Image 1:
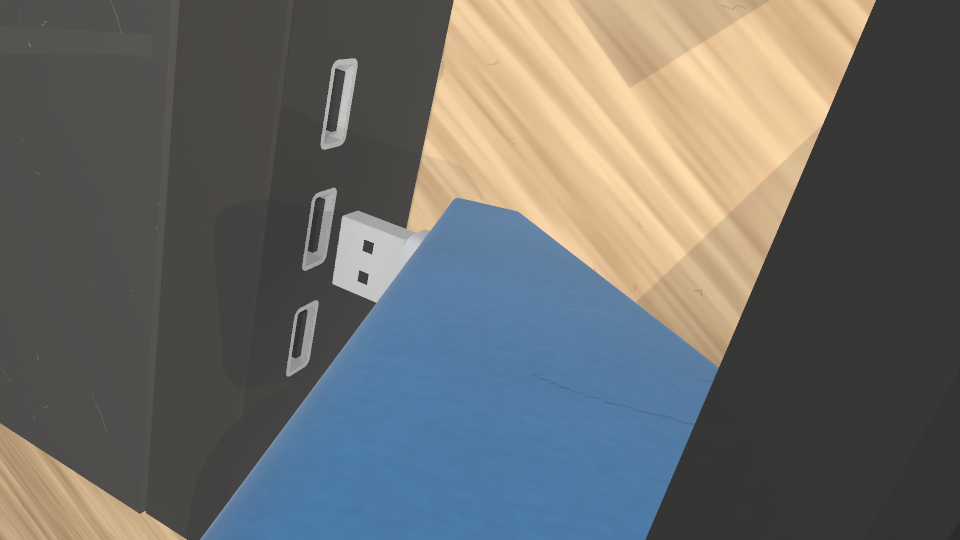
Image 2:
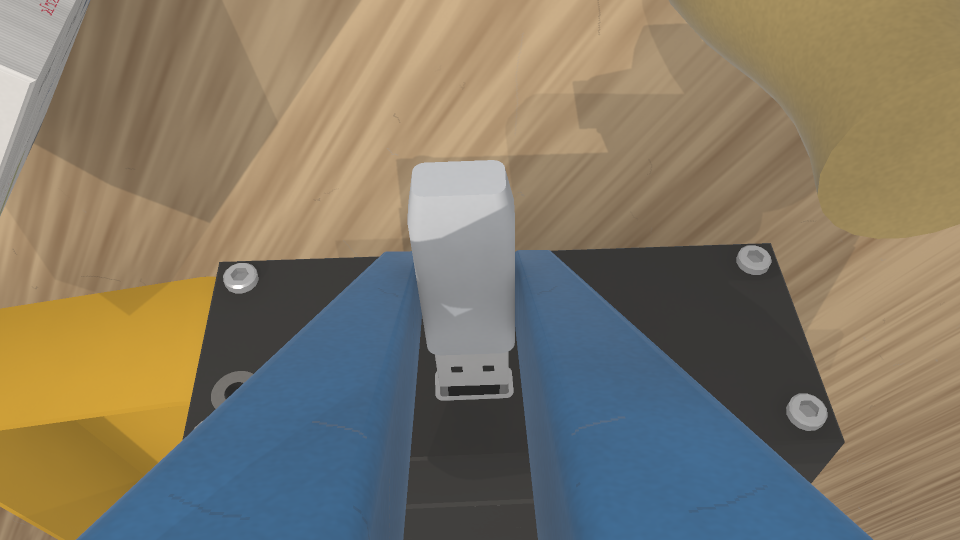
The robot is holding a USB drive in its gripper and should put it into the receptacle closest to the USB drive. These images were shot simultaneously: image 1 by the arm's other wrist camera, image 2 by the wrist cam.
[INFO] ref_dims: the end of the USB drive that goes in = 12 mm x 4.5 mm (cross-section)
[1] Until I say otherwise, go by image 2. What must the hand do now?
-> Tilt the USB drive's tail end 2 degrees right, pivoting on its tip. Shift the USB drive 2.3 mm away from the camera. Then push it straight in.

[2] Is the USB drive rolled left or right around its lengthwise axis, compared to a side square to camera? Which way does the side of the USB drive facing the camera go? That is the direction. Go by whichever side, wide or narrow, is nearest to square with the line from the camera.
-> Left
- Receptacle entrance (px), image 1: [319, 229]
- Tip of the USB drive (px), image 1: [344, 247]
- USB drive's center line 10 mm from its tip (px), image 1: [396, 268]
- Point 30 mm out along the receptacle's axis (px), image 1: [475, 298]
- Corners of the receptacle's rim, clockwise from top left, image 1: [315, 198], [333, 191], [323, 258], [304, 266]
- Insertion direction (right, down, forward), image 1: [-0.87, -0.37, 0.32]
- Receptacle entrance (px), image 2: [474, 383]
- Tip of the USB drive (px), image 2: [473, 374]
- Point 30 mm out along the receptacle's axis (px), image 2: [473, 282]
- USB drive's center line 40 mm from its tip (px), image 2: [461, 221]
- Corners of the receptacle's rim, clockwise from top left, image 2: [439, 372], [507, 370], [509, 393], [440, 396]
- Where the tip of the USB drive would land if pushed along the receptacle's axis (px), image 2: [473, 394]
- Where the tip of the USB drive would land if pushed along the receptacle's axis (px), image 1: [310, 232]

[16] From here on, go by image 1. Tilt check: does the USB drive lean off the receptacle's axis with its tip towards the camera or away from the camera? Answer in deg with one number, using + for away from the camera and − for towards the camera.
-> 1
